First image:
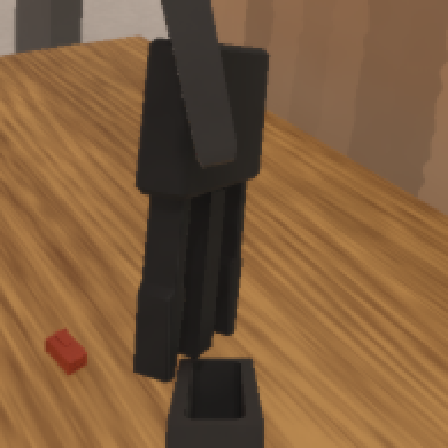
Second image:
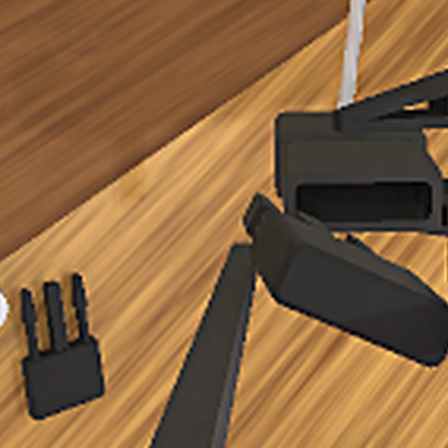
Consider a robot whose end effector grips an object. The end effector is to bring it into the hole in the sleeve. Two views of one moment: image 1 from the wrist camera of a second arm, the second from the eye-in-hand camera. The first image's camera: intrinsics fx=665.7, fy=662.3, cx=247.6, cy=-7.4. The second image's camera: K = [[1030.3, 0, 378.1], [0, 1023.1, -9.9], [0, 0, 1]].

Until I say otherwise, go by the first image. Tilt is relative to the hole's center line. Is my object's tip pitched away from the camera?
Yes.
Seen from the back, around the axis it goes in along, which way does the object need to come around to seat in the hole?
Counterclockwise
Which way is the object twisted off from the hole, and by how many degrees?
Clockwise, 27°
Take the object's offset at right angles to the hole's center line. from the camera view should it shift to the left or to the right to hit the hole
to the right
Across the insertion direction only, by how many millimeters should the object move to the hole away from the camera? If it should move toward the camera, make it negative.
-12 mm
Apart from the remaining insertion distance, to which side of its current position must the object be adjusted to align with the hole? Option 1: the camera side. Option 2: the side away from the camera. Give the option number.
1
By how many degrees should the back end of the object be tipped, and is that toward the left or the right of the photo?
4°, toward the left.
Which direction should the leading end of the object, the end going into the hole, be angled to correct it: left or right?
right
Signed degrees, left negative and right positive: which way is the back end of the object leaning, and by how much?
+4°
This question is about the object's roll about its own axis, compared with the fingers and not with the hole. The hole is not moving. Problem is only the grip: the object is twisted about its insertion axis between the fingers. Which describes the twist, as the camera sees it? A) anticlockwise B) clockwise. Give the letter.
B
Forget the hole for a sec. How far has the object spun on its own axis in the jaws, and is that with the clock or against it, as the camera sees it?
27 degrees with the clock
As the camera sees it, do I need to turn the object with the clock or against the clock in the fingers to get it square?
against
